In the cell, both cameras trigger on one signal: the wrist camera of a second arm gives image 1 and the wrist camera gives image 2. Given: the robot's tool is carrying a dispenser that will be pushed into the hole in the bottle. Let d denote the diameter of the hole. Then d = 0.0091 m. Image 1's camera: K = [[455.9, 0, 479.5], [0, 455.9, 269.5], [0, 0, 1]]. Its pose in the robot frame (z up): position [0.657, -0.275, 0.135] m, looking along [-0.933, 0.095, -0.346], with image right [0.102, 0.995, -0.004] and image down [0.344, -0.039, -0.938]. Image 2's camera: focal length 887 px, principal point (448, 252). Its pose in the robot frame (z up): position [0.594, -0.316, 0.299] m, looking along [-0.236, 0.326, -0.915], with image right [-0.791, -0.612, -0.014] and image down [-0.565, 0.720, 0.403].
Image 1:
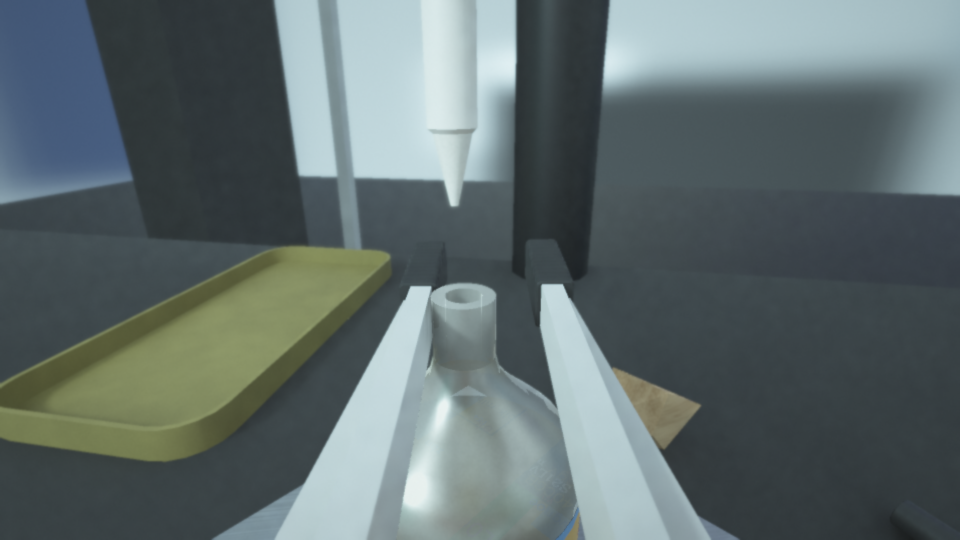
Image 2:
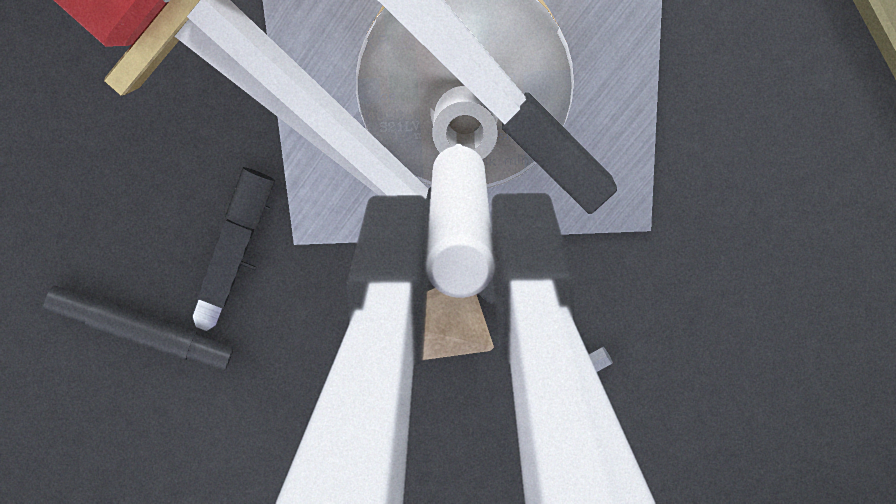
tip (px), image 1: (454, 205)
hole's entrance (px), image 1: (463, 295)
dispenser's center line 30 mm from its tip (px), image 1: (450, 52)
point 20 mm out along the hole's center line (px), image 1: (462, 214)
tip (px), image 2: (458, 147)
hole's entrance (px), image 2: (464, 133)
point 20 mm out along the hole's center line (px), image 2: (465, 158)
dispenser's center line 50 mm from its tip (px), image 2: (459, 236)
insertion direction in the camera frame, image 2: [0.01, -0.40, 0.92]
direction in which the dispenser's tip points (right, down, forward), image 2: [0.01, -0.40, 0.92]
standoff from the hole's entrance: 22.8 mm
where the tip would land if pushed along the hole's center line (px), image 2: (458, 119)
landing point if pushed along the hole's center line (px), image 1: (456, 301)

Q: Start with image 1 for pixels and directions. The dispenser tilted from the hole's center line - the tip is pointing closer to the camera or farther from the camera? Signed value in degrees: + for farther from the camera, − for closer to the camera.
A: 0

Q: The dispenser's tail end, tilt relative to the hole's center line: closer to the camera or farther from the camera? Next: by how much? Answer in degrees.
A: 0°
